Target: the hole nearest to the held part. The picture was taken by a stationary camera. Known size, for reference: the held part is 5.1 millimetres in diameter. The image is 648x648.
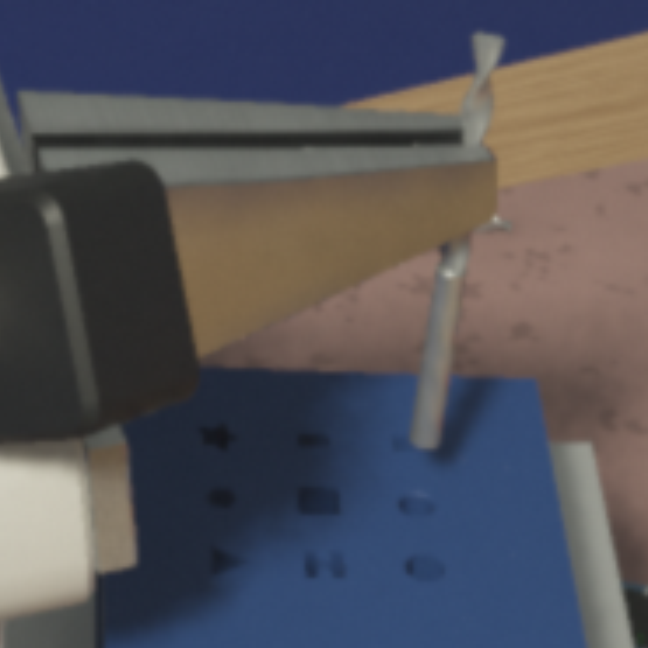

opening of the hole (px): (416, 504)
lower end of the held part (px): (424, 442)
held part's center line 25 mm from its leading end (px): (444, 312)
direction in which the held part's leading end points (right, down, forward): [-0.11, 0.91, 0.40]
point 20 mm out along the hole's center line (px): (428, 407)
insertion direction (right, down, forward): [-0.08, 0.88, 0.47]
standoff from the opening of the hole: 12.9 mm
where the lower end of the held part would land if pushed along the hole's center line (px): (416, 504)

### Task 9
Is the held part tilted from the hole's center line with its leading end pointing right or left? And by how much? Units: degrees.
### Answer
1° left

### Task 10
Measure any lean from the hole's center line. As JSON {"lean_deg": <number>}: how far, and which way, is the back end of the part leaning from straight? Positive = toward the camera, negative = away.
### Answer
{"lean_deg": -4}

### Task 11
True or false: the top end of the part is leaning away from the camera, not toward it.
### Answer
True
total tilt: 4°
